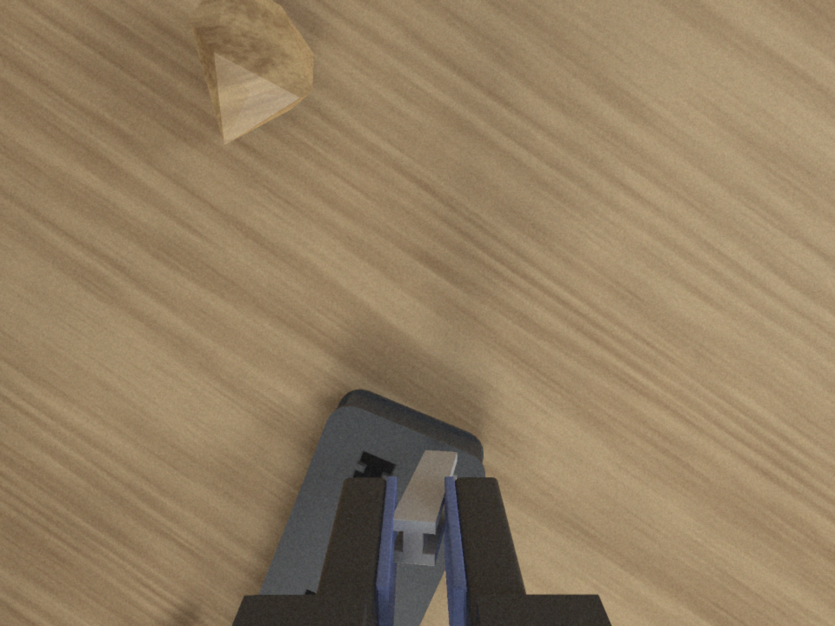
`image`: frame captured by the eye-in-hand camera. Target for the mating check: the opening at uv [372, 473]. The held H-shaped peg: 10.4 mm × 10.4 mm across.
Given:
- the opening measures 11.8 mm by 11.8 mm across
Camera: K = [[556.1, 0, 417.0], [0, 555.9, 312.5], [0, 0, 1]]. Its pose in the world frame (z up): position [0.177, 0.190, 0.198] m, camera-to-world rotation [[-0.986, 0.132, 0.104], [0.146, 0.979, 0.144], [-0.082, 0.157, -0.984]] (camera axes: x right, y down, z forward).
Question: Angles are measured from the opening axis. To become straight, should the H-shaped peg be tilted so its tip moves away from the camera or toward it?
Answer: It should be tilted so its tip moves toward the camera.
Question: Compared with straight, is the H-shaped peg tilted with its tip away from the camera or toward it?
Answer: It's tilted with its tip away from the camera.
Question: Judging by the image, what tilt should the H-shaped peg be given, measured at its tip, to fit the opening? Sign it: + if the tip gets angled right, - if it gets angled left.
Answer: -6°
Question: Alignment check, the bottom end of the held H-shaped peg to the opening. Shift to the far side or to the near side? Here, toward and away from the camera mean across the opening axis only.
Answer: Far side
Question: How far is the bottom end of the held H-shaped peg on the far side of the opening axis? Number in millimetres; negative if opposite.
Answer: -12.0
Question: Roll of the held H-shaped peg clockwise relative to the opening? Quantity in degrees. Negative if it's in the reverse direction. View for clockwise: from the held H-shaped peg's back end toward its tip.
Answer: -22
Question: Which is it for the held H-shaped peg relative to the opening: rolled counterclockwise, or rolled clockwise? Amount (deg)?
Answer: Counterclockwise, 22°
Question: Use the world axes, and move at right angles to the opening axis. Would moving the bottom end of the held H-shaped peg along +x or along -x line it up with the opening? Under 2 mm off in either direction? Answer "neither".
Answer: +x
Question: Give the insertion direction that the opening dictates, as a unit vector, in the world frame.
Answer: [0.00, 0.00, -1.00]
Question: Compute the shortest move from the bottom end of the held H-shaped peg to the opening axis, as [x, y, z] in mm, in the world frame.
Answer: [24.5, 3.4, 0.0]
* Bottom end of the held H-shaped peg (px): (441, 466)
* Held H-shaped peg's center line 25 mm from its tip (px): (430, 496)
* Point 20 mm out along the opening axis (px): (362, 501)
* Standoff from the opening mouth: 8.0 mm
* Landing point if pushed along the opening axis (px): (442, 456)
